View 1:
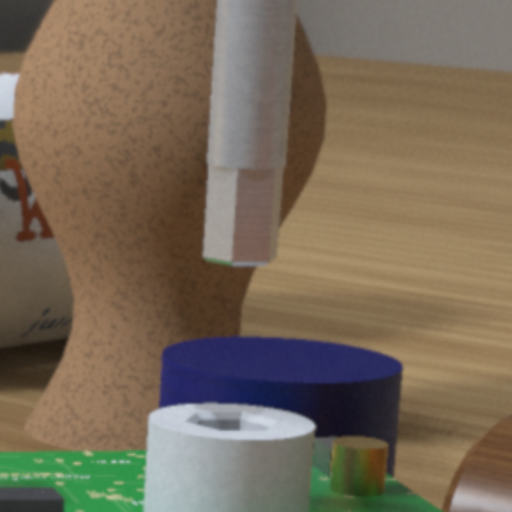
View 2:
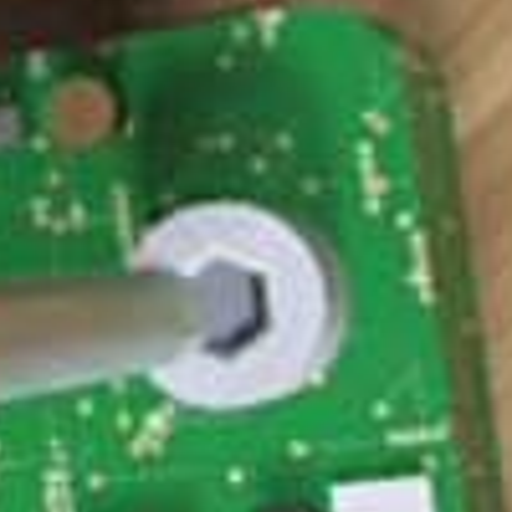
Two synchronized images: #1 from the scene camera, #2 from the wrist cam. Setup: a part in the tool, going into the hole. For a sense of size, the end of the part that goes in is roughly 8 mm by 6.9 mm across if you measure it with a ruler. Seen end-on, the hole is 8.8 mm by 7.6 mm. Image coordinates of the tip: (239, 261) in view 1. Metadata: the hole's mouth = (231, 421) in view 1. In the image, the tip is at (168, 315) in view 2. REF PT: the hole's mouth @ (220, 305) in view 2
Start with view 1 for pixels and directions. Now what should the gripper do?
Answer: It's lined up and straight, so guide it straight in.
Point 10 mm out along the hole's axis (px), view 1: (237, 327)
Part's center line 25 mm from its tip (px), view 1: (256, 15)
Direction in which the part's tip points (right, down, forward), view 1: [-0.04, 0.96, 0.27]
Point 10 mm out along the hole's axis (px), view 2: (191, 309)
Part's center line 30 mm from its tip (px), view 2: (59, 330)
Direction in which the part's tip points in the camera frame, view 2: [0.45, -0.05, 0.89]
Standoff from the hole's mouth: 17 mm
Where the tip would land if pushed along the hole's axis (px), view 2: (219, 308)
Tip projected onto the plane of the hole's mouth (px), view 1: (229, 421)
